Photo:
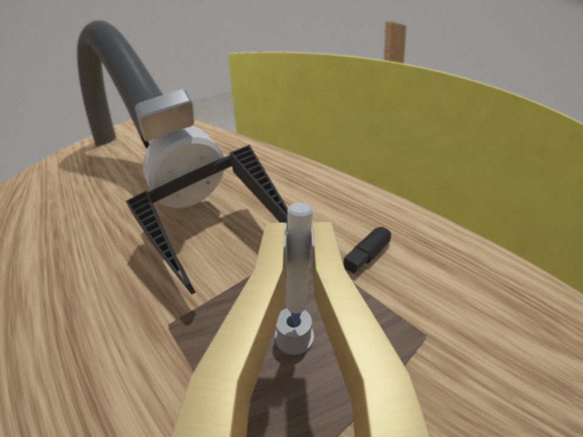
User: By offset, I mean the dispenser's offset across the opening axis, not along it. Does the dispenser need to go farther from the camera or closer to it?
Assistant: Farther from the camera, by 5.5 mm.
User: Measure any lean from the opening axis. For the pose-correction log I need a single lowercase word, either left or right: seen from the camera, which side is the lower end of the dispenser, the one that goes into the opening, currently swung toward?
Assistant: left
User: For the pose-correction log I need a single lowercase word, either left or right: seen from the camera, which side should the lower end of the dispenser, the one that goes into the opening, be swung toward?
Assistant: right
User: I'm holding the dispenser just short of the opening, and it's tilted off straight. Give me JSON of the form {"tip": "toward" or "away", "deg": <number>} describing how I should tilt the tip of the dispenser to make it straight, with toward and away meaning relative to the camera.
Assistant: {"tip": "away", "deg": 5}
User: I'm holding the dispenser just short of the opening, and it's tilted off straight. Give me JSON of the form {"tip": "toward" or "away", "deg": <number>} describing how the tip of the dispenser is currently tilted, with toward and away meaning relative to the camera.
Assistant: {"tip": "toward", "deg": 5}
